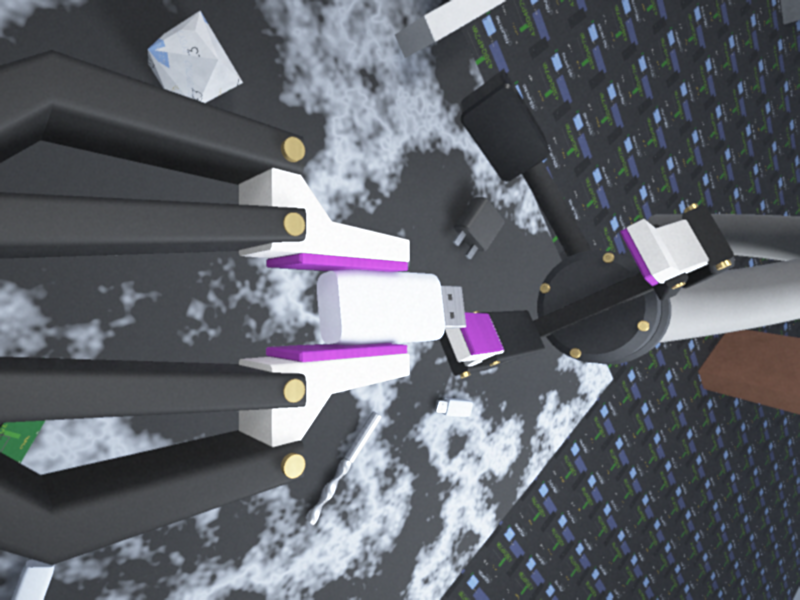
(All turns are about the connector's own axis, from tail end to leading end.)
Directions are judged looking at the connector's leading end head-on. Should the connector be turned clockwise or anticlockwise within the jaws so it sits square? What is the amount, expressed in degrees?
anticlockwise, 8.8 degrees
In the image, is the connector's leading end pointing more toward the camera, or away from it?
away
